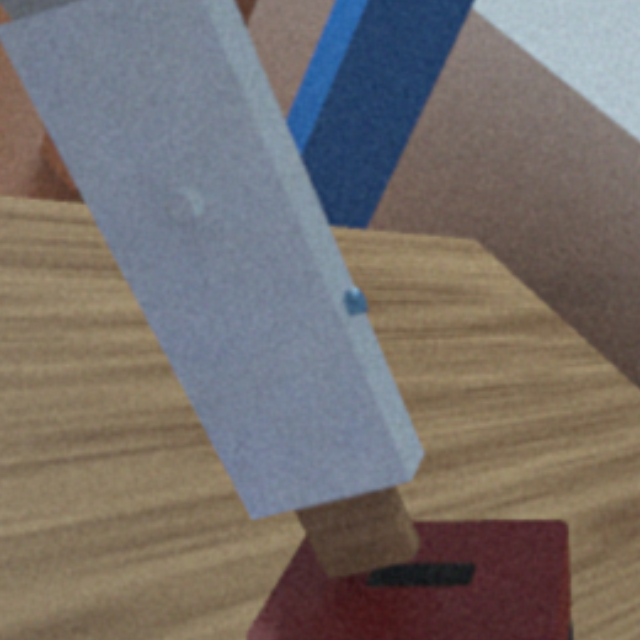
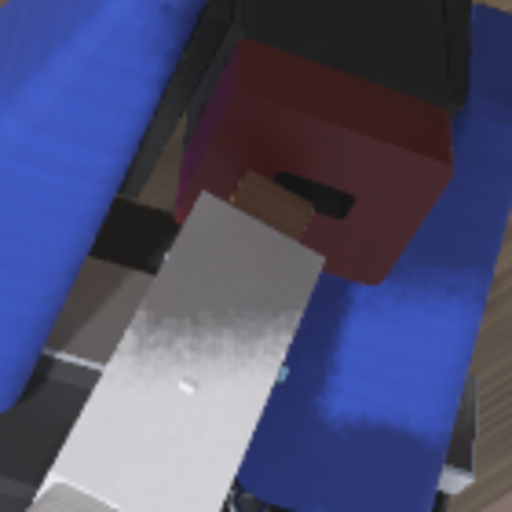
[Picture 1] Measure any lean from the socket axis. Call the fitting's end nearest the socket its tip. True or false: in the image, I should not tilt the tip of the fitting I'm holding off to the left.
False
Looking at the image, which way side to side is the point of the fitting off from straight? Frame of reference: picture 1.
Right
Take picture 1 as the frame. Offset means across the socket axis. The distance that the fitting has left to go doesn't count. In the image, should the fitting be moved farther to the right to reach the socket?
Yes
